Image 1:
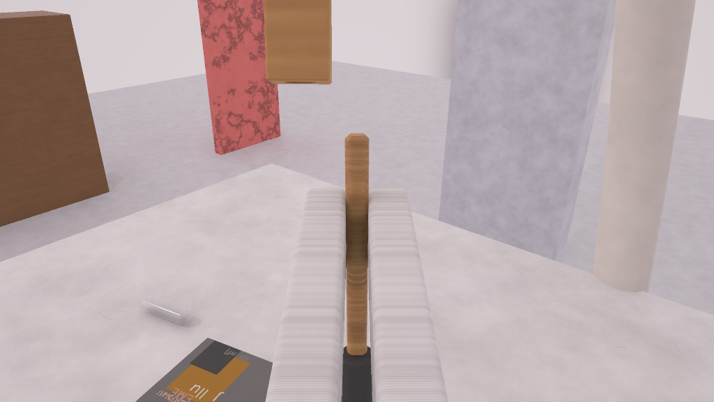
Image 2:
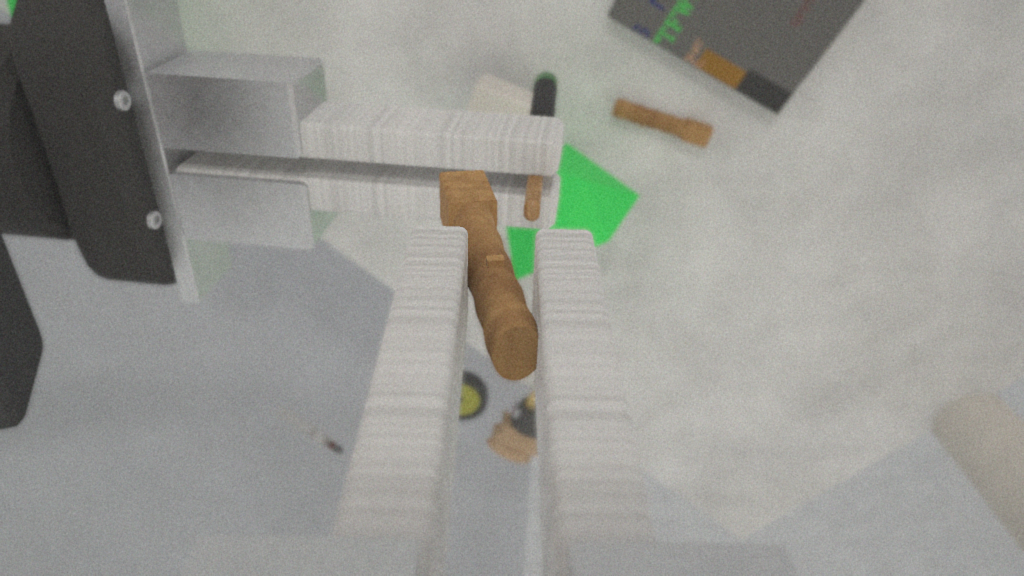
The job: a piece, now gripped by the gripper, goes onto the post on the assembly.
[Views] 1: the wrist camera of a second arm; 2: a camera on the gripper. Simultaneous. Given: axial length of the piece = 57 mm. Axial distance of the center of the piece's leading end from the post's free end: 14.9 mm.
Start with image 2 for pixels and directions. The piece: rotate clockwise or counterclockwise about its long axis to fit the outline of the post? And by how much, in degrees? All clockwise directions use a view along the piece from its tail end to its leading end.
0.0°

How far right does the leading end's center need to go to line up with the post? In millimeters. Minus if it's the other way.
16.4

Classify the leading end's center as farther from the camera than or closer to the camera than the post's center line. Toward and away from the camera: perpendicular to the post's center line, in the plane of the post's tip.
closer
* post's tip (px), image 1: (357, 134)
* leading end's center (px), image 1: (300, 82)
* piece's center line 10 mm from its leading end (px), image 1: (299, 26)
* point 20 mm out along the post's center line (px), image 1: (357, 43)
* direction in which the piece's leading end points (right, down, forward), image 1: [-0.01, 0.99, 0.16]
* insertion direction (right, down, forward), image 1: [0.00, 0.90, 0.43]
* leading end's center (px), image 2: (461, 194)
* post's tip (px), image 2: (531, 212)
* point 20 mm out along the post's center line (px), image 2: (527, 253)
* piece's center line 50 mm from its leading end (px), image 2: (507, 326)
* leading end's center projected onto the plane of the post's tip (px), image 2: (470, 168)
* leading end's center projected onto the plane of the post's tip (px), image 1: (303, 157)

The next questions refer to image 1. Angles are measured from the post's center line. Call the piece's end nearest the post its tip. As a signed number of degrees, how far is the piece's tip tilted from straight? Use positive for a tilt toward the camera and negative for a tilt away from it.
+15.9°
